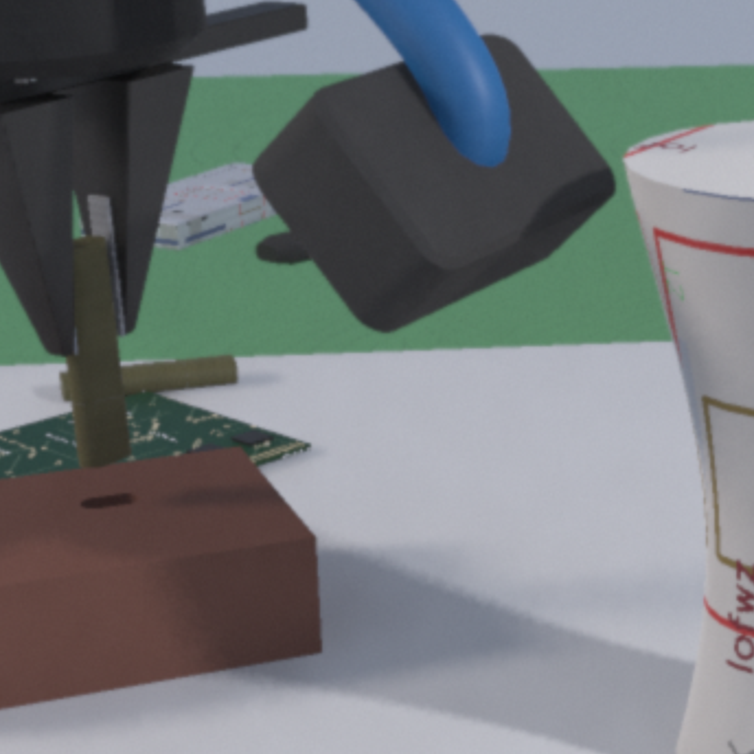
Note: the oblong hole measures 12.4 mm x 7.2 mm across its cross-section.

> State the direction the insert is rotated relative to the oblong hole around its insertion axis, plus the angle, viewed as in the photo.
counterclockwise, 32°
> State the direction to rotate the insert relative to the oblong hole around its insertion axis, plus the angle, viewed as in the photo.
clockwise, 32°
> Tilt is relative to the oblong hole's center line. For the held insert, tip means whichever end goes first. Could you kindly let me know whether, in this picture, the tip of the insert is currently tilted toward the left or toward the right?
The tip is tilted toward the right.
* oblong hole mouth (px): (110, 501)
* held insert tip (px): (105, 458)
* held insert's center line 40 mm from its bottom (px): (82, 275)
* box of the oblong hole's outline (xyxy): [80, 493, 139, 508]
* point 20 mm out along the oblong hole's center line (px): (102, 410)
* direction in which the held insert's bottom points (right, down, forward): [0.04, 0.95, 0.31]
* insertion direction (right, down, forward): [0.00, 0.96, 0.29]
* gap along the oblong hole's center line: 9 mm
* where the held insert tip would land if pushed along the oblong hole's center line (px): (108, 499)
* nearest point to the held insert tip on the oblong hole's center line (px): (106, 460)
